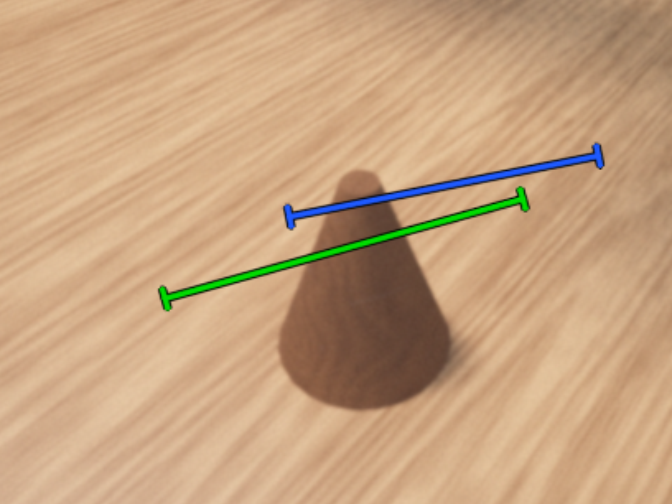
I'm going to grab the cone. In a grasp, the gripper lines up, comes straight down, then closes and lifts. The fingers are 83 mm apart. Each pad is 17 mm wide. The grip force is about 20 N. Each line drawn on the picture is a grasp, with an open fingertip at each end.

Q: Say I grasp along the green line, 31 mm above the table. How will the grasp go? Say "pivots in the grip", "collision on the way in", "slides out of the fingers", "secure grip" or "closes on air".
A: secure grip
